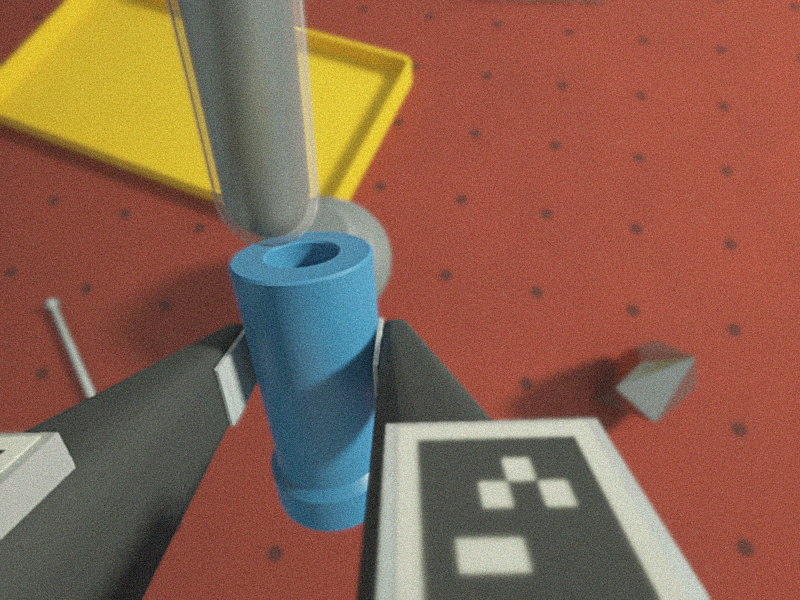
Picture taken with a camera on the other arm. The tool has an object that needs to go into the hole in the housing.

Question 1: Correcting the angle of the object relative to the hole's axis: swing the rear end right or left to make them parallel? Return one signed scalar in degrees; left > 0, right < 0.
2
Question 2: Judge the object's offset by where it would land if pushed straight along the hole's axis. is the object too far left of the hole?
yes
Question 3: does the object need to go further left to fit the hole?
no
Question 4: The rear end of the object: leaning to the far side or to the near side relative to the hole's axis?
near side
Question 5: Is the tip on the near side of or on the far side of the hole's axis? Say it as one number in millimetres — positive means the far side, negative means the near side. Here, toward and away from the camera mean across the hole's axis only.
-21
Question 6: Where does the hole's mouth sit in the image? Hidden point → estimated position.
(302, 252)
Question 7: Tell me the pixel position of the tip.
(274, 240)
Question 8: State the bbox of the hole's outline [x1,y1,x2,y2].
[265, 240, 338, 267]
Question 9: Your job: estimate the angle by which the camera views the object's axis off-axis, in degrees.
63
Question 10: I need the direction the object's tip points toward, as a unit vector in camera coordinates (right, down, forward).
[-0.04, 0.81, 0.59]
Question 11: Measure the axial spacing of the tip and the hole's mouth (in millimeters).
9
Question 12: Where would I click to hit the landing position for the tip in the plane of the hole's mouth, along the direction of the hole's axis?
(291, 325)
